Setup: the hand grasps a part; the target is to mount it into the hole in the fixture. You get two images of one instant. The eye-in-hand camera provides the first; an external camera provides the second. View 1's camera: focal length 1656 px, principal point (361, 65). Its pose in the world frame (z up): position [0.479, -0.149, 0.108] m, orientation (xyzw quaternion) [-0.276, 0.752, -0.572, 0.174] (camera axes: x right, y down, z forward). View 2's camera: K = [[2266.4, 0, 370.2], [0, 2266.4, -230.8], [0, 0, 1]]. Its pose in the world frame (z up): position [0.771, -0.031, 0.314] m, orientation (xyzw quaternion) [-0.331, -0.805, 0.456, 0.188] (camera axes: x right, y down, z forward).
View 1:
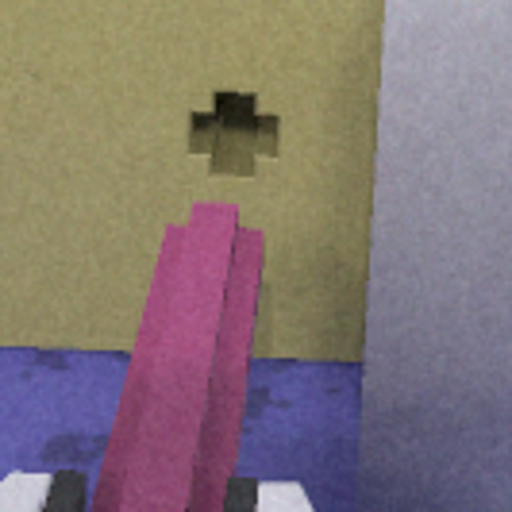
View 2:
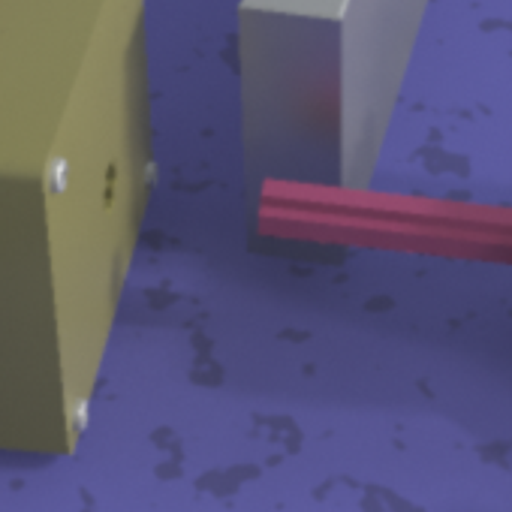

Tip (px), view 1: (215, 247)
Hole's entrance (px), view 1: (233, 135)
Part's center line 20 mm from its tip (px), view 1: (194, 352)
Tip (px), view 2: (262, 206)
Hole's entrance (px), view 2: (110, 187)
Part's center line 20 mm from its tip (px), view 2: (377, 220)
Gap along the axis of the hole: 26.7 mm
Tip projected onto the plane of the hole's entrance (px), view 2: (111, 194)
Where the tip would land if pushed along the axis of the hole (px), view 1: (233, 150)
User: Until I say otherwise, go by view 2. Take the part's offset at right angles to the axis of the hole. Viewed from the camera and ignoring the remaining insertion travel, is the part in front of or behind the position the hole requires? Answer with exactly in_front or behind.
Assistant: behind
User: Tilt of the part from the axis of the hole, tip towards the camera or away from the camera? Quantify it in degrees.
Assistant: 1° towards
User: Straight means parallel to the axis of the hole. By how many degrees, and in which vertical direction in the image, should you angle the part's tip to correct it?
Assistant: 2° down
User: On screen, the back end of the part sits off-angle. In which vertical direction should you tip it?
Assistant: Up
